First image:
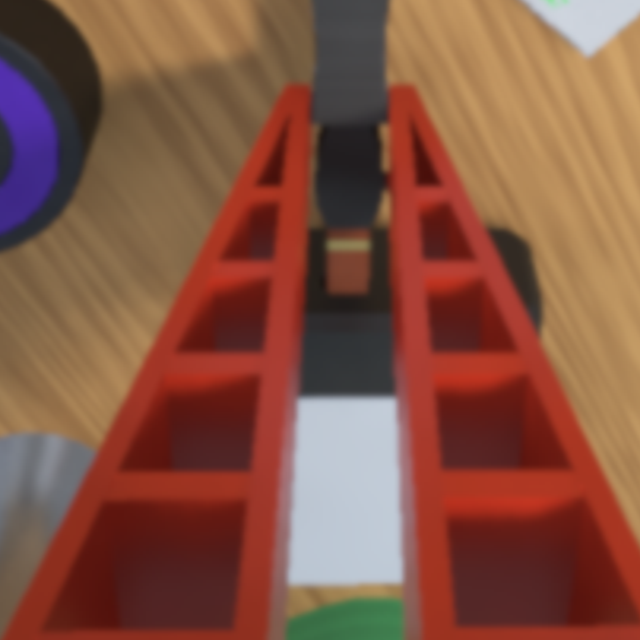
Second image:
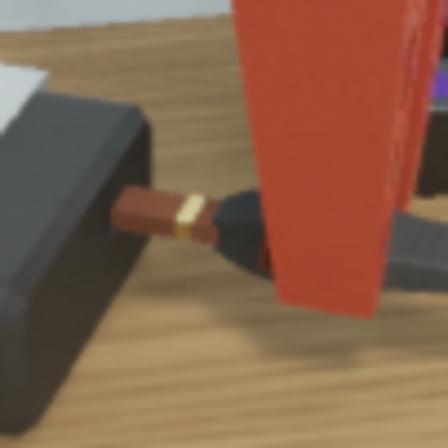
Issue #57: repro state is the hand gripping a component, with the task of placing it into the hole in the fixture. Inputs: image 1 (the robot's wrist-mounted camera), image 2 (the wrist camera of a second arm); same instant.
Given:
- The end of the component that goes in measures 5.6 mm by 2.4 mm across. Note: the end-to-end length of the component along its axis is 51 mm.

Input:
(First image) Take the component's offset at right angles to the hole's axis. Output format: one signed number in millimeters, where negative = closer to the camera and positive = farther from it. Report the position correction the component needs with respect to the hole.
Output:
2.6

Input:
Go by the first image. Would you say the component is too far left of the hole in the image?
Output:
No

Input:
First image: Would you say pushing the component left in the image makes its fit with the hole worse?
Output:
No
